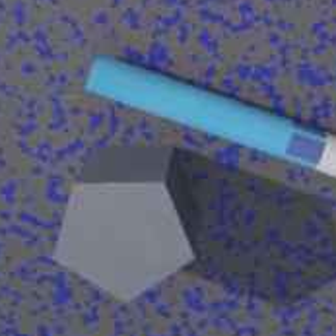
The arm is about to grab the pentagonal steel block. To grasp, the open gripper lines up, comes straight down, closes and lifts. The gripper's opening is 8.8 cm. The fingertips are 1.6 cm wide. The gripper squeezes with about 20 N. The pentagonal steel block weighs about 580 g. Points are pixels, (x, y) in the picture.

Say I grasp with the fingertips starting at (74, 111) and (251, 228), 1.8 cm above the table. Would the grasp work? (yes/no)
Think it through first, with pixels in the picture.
Way in: clear.
The fingers overlap it by 1.7 cm from their tips.
They meet a corner or a slope.
That's too steep for friction to hold.
Answer: no
